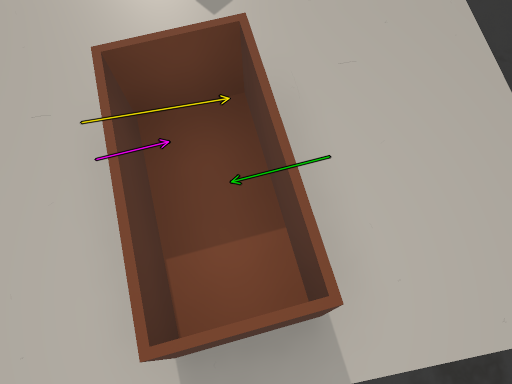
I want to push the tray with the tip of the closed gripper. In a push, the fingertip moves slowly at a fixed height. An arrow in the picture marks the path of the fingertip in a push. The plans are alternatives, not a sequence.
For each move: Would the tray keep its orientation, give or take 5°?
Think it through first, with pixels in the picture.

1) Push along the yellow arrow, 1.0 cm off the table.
Center of mass: (211, 191)
Path: (81, 122) to (228, 98)
Looking along the push, its line passes 6.0 cm left of the center of mass.
Pushing on the left turns it clockwise.
Answer: No.

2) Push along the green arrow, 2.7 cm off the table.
Center of mass: (211, 191)
Path: (329, 156) to (231, 181)
Looking along the push, its line passes 0.1 cm right of the center of mass.
That leaves almost no lever to turn it.
Answer: Yes.
